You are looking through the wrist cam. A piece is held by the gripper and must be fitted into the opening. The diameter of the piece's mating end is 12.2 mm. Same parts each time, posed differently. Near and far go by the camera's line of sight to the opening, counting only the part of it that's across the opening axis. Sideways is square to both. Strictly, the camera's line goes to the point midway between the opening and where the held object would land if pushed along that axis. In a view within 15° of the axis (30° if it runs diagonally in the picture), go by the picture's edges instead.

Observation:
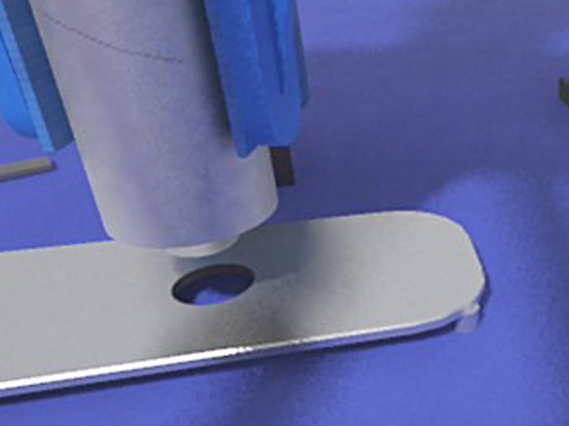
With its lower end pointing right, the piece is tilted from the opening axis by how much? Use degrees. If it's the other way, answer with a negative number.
0
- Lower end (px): (202, 240)
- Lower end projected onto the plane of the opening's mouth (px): (213, 283)
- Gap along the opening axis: 9.0 mm

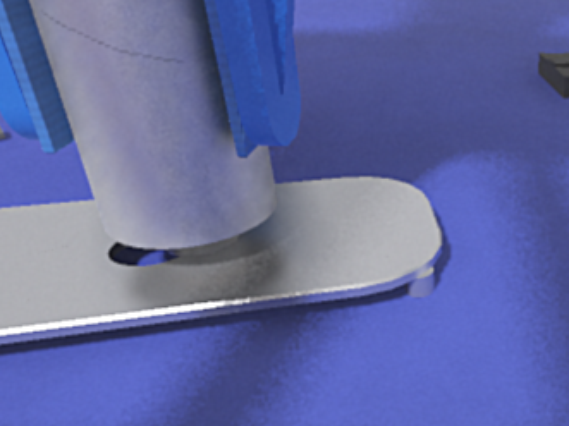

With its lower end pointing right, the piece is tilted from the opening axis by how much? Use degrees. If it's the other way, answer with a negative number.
0
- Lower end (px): (202, 240)
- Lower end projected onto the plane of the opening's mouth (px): (202, 240)
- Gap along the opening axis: 0.2 mm

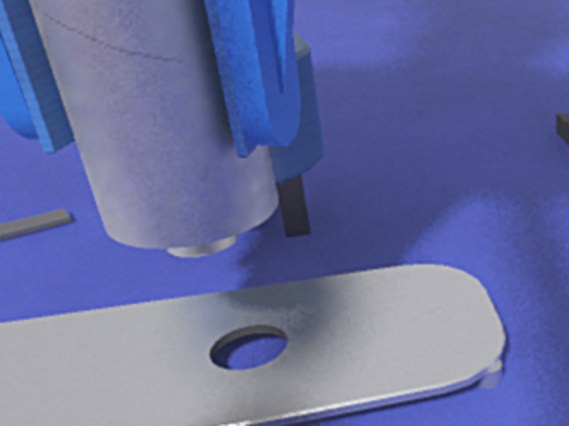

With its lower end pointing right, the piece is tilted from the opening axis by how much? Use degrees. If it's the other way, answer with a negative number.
0
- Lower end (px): (202, 240)
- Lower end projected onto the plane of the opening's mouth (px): (229, 344)
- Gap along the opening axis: 22.9 mm

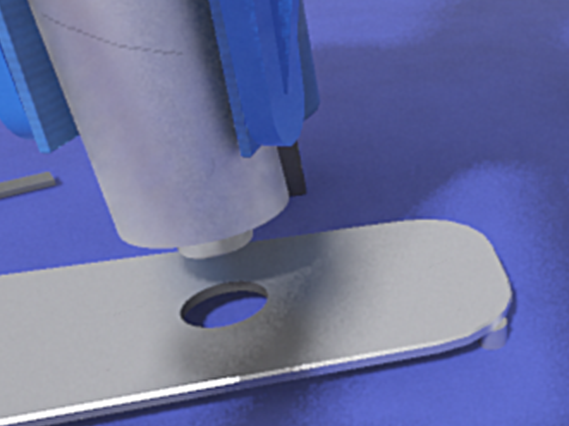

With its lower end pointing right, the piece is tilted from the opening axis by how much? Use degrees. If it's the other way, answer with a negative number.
2
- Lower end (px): (216, 242)
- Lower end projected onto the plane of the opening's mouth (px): (227, 280)
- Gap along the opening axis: 7.9 mm

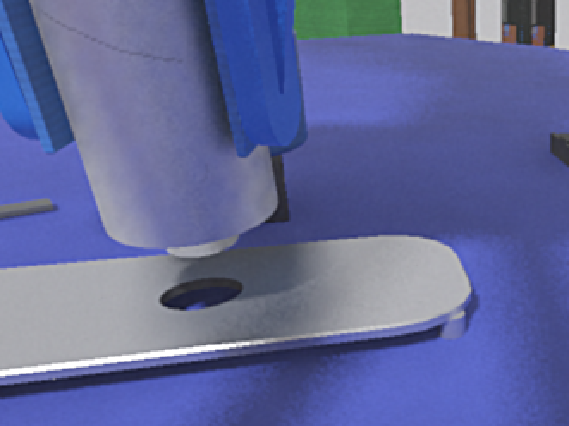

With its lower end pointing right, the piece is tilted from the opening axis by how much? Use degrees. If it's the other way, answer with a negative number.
3
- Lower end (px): (202, 240)
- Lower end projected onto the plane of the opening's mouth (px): (213, 297)
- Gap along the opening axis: 11.1 mm

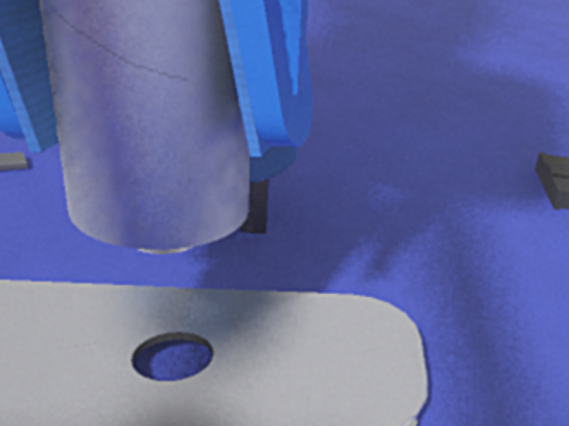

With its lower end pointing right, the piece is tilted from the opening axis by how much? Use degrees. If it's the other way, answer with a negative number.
0
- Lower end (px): (164, 235)
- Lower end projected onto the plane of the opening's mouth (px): (170, 347)
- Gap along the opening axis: 26.1 mm

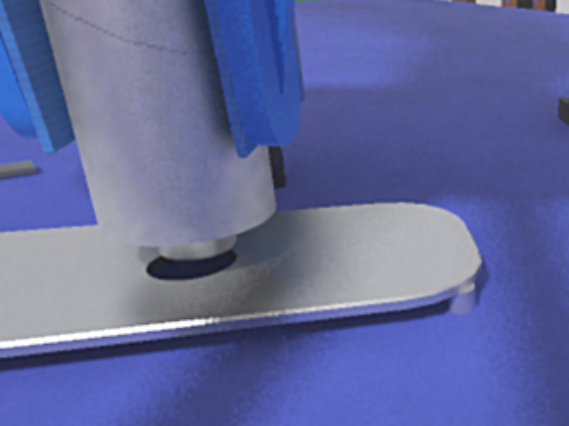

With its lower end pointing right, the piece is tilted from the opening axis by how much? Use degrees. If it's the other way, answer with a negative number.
0
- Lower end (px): (198, 246)
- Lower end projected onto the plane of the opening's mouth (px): (200, 255)
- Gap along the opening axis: 1.9 mm

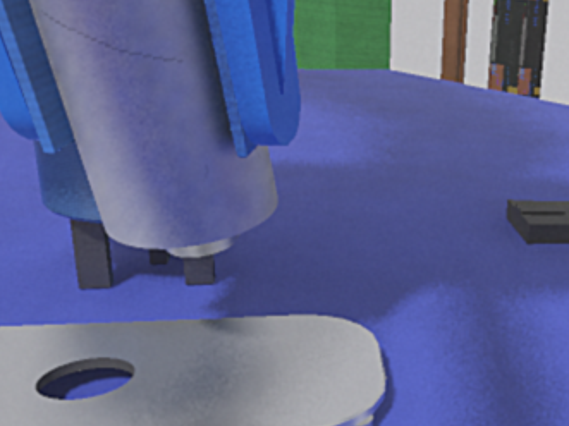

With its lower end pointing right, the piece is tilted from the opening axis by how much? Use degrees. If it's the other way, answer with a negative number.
9
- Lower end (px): (202, 240)
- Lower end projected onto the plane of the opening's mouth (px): (210, 351)
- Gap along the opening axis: 21.8 mm
